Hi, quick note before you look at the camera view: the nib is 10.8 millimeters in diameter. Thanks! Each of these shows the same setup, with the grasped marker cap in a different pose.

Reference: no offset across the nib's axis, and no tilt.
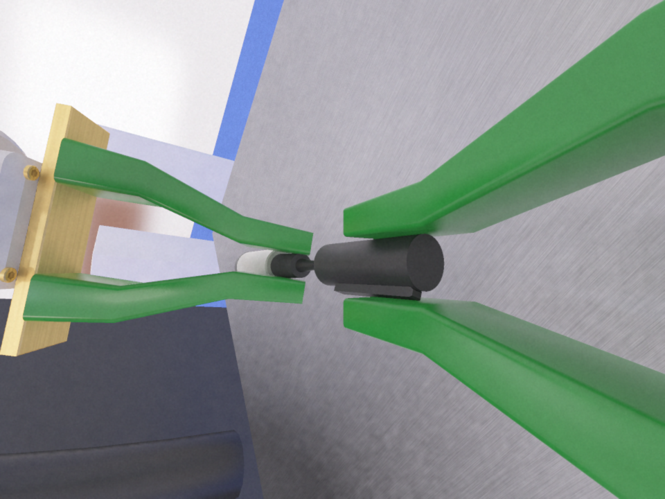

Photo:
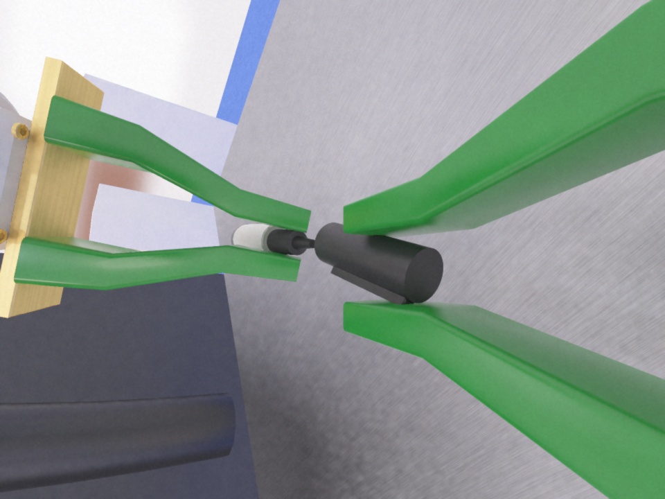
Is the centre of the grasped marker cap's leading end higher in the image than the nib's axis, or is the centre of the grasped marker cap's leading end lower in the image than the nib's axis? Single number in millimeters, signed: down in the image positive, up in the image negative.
-0.7
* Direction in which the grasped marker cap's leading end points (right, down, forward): [-0.57, -0.22, 0.79]

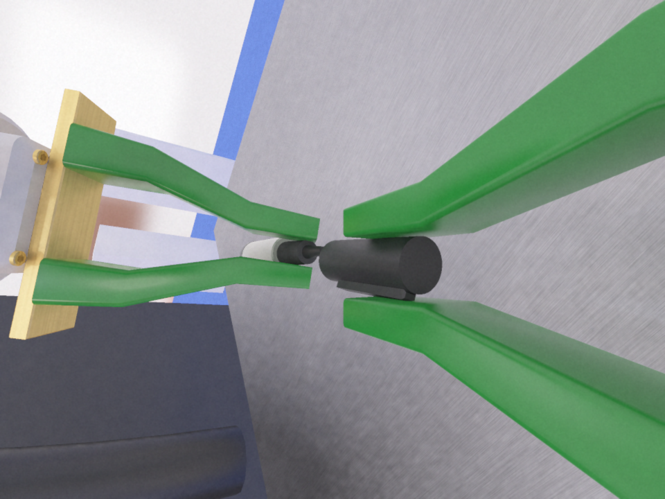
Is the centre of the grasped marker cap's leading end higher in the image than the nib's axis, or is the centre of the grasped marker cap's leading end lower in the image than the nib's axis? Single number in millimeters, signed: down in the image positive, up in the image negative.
+3.9
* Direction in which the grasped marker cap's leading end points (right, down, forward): [-0.50, 0.00, 0.87]
